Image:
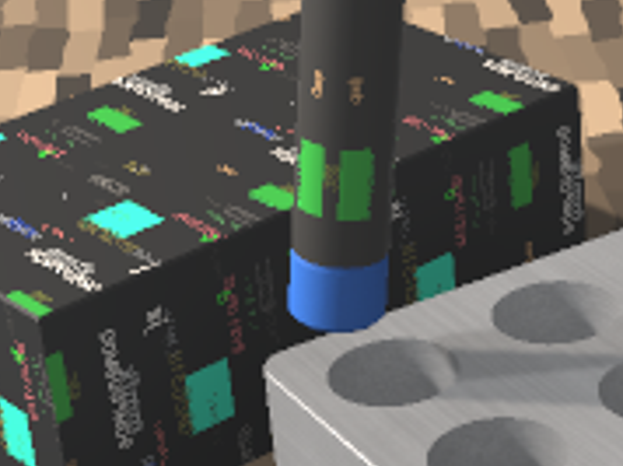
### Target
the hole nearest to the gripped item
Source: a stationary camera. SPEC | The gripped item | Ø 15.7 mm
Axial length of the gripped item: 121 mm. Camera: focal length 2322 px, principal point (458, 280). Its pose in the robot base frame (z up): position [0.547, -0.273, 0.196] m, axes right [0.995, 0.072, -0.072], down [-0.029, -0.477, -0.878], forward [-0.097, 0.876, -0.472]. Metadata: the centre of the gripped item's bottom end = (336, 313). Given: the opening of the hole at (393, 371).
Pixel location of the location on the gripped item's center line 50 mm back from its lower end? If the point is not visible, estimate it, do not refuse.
(352, 24)
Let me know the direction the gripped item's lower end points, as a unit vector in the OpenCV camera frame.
[-0.07, 0.89, 0.45]
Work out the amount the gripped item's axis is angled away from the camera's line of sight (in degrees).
62 degrees
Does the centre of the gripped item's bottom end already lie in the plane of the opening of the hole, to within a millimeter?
no
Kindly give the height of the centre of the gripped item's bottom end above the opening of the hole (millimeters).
10 mm
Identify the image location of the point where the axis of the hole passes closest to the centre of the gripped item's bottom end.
(388, 316)
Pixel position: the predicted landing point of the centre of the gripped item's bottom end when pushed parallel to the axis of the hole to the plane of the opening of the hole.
(342, 367)
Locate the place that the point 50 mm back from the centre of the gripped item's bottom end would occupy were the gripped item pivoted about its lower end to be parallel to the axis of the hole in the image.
(305, 26)
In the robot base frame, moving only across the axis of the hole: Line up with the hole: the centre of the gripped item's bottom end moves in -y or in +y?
-y
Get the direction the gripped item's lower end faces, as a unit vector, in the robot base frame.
[-0.14, -0.03, -0.99]
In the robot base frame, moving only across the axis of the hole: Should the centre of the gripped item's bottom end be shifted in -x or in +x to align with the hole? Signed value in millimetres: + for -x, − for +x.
-9
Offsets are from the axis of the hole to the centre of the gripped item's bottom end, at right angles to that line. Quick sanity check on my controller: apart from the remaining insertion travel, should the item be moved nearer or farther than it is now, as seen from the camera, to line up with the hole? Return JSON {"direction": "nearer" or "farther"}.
{"direction": "nearer"}
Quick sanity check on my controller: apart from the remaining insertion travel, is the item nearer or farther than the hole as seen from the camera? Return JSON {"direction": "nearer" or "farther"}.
{"direction": "farther"}
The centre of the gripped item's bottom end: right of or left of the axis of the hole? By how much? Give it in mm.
left, 8 mm
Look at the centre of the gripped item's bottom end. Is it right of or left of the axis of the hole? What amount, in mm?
left, 8 mm
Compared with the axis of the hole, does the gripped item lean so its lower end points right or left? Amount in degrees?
left, 8 degrees
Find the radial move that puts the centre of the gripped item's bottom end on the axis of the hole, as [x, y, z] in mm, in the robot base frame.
[8.6, -1.7, 0.0]
